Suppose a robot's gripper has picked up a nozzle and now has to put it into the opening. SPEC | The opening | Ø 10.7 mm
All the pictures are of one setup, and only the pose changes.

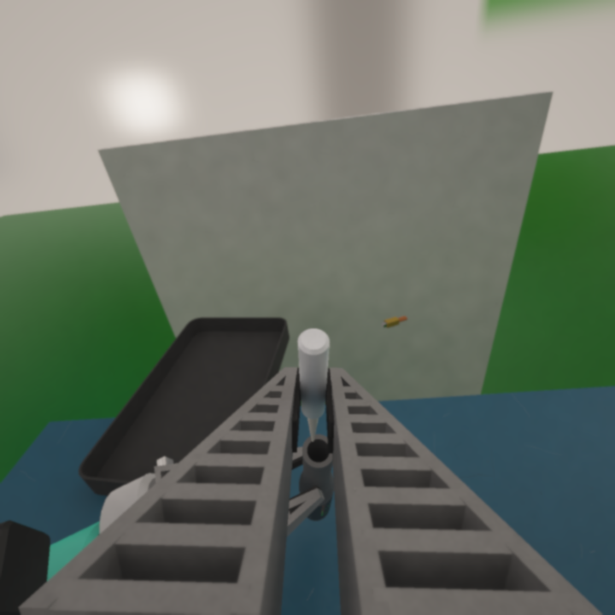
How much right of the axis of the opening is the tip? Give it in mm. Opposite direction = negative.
-2.6
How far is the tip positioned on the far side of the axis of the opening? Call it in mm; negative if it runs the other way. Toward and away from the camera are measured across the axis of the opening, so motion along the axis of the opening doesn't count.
0.6
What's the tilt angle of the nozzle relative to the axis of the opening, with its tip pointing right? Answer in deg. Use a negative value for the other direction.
0
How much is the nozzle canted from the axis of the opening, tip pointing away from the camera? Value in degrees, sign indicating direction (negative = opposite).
0
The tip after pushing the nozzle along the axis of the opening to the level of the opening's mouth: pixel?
[312, 448]

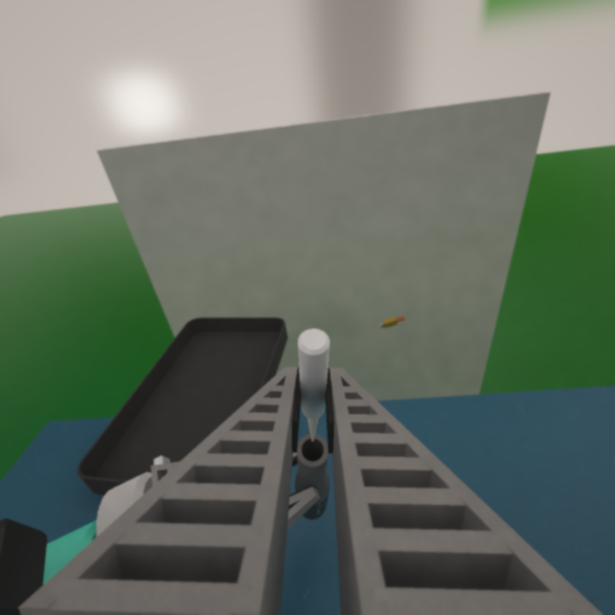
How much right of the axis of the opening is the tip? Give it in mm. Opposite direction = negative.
0.0
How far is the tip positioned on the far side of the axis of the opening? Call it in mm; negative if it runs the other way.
0.0
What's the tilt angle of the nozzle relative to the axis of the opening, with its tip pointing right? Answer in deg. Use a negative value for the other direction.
0
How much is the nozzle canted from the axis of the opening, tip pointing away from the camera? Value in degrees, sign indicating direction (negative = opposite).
0
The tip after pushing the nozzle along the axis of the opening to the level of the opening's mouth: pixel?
[312, 449]

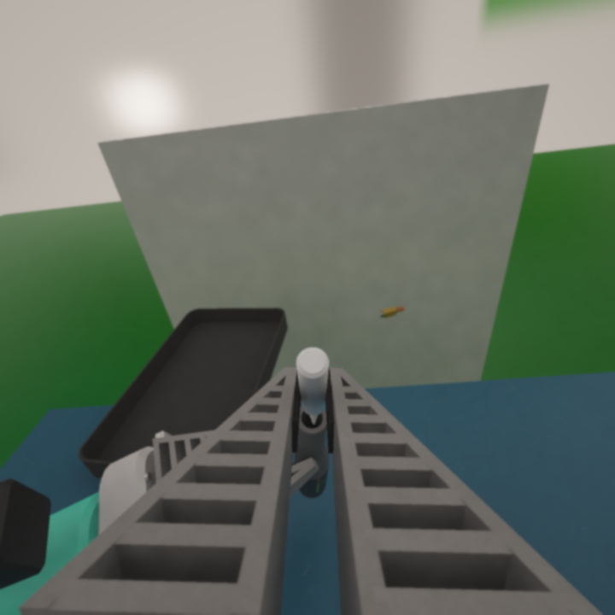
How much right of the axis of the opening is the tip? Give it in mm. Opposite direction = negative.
0.9
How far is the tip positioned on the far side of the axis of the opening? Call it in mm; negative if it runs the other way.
-4.7
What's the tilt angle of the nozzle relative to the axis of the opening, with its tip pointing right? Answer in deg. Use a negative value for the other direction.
1
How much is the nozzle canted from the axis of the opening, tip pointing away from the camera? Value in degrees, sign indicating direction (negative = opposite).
10
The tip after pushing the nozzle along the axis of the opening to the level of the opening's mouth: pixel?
[313, 427]

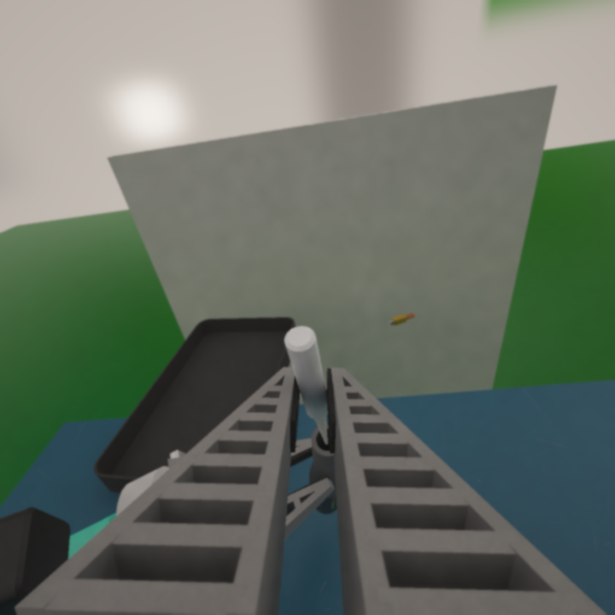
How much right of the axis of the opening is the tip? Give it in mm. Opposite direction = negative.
-0.2
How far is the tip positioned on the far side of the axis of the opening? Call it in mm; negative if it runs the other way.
-5.8
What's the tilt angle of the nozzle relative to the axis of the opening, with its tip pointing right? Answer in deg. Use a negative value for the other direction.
6
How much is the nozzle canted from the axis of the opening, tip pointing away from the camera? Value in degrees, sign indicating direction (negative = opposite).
-1
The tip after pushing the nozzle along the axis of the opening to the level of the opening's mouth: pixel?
[326, 452]

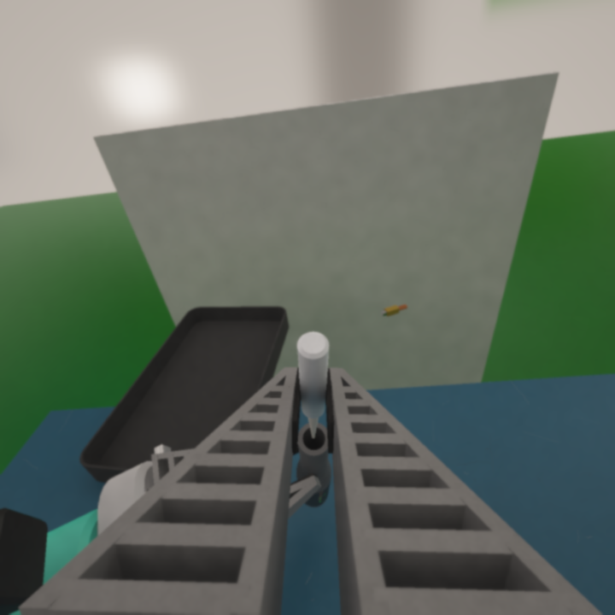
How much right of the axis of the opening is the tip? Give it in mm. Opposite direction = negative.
-0.3
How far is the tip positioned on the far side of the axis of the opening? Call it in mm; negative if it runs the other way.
-1.6
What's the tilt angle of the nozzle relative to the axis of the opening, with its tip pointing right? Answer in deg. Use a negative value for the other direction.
0
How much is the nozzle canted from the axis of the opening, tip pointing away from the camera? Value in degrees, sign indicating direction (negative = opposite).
0
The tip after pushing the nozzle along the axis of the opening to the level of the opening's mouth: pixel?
[313, 442]

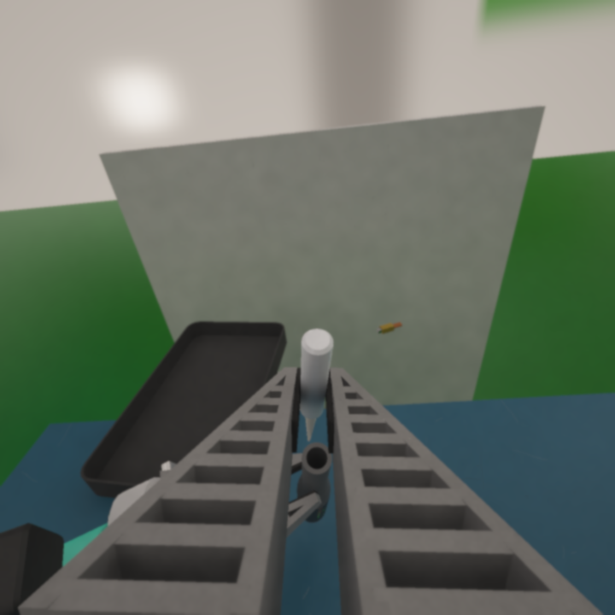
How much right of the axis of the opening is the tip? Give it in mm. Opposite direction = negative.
-4.3
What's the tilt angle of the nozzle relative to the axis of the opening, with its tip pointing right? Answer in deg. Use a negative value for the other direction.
-1
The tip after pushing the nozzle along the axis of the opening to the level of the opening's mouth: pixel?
[308, 457]

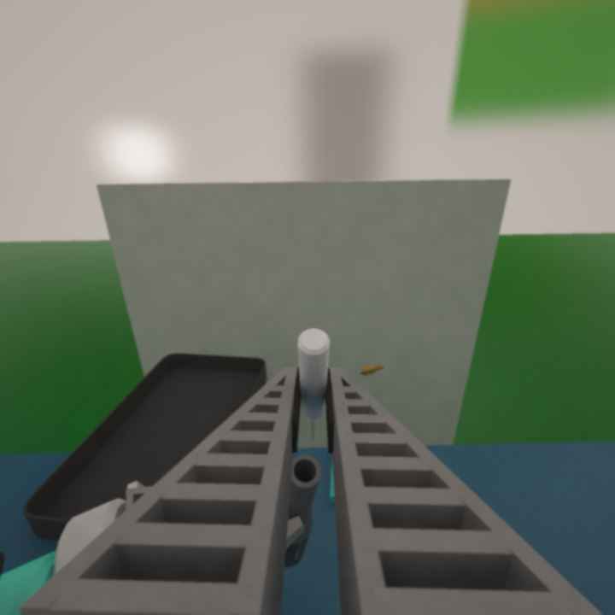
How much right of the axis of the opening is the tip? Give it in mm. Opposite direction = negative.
0.5
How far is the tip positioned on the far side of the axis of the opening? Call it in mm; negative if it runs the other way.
5.3
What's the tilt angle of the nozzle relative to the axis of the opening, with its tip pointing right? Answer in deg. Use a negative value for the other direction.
4
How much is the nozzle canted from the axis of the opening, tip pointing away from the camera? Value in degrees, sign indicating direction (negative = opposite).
10
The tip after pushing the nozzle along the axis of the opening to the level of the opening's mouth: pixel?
[308, 460]
